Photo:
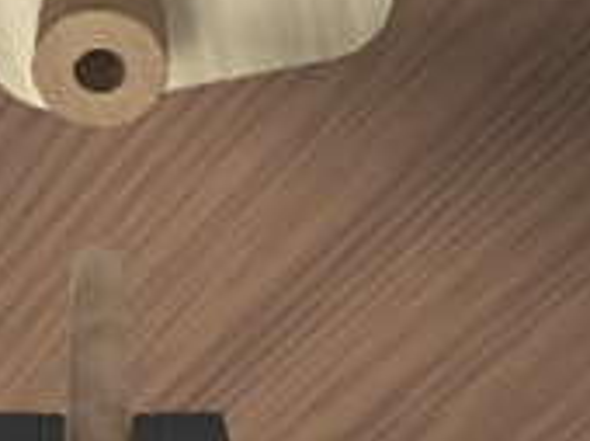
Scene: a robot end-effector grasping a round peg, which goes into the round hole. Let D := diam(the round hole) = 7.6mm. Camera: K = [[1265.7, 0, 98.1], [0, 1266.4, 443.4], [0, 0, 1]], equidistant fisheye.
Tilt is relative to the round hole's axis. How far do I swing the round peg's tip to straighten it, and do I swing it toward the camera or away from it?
5°, away from the camera
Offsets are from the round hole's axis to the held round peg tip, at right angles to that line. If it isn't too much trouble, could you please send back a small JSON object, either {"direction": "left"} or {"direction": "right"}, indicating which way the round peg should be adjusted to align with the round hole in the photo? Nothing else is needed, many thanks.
{"direction": "left"}
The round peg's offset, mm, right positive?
0.9 mm
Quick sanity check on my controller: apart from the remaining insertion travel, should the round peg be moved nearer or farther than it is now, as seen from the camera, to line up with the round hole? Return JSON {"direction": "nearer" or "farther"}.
{"direction": "nearer"}
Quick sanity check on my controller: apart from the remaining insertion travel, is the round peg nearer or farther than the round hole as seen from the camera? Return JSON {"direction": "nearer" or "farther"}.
{"direction": "farther"}
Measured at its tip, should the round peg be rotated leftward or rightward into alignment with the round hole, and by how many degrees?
Rightward, 2°
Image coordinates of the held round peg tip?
(98, 243)
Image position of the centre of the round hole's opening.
(99, 71)
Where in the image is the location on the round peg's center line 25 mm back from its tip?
(98, 402)
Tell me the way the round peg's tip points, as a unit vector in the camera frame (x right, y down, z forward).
[0.00, -0.79, 0.61]
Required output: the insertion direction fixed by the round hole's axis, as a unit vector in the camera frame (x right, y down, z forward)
[0.03, -0.74, 0.68]
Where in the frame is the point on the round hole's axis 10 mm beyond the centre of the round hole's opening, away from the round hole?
(98, 108)
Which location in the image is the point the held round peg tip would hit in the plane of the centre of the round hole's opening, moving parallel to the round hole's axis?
(104, 98)
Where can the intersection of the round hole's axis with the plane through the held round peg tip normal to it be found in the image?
(92, 214)
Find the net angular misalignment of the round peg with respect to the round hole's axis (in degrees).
5 degrees
